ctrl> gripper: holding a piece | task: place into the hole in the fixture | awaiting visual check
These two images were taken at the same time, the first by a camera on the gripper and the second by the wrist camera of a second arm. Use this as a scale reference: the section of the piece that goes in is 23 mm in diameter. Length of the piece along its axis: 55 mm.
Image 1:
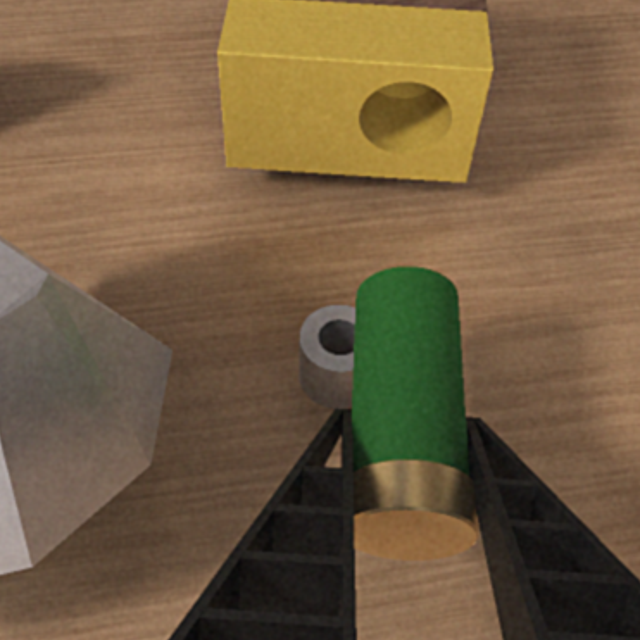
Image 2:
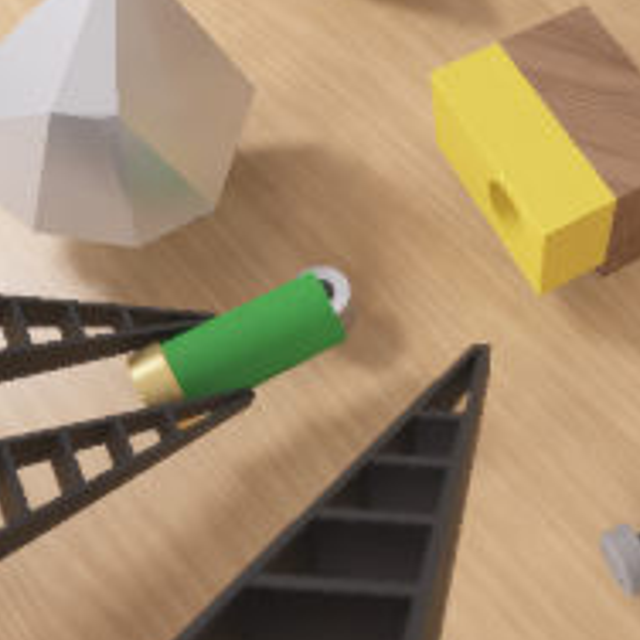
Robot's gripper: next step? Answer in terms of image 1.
It's lined up and straight, so push it straight in.
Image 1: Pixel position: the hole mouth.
(405, 119)
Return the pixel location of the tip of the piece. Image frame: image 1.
(406, 298)
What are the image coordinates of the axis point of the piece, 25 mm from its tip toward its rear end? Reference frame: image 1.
(408, 395)
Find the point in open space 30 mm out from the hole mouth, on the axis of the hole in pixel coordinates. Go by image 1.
(406, 199)
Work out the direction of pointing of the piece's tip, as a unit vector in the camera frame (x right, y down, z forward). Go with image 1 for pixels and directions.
[0.05, -0.78, 0.62]
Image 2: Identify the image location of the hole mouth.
(507, 215)
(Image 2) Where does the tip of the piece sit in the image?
(329, 305)
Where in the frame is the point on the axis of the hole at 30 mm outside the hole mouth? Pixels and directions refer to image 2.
(423, 258)
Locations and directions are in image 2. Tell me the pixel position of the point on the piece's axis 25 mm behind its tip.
(249, 346)
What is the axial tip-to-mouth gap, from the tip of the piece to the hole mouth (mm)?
61.0
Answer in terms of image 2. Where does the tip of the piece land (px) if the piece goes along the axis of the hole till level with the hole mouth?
(507, 215)
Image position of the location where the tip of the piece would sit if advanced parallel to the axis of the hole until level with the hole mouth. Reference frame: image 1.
(405, 119)
